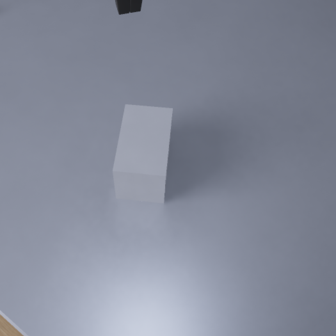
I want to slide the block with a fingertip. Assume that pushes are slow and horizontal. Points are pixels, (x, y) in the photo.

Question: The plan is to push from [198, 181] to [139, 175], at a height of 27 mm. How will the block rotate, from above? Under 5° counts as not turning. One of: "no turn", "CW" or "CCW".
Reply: CW
